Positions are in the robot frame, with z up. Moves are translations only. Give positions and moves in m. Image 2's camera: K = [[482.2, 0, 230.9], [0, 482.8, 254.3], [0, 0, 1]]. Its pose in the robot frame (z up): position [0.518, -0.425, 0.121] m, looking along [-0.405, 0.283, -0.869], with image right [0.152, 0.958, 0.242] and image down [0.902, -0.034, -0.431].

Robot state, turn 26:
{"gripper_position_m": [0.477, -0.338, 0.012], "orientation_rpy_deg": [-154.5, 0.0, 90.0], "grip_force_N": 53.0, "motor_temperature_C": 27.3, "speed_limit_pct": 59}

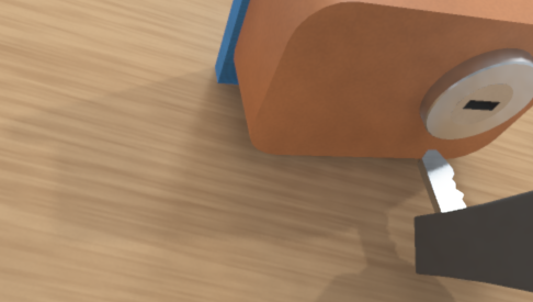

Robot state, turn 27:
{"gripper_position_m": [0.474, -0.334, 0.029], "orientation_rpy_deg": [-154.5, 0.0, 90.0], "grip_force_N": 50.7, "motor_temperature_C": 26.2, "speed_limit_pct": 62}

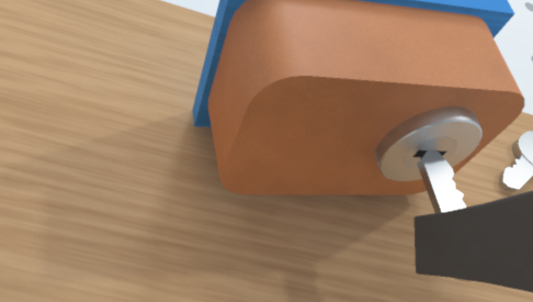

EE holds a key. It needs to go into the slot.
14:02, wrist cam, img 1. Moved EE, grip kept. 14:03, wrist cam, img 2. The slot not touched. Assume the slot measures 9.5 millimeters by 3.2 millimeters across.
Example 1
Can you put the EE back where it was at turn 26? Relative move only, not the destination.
[0.003, -0.004, -0.017]
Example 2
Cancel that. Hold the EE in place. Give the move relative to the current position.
[0.000, 0.000, 0.000]
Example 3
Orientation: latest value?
[-154.5, 0.0, 90.0]
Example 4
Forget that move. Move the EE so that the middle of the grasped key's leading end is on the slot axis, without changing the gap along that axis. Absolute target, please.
[0.474, -0.333, 0.028]
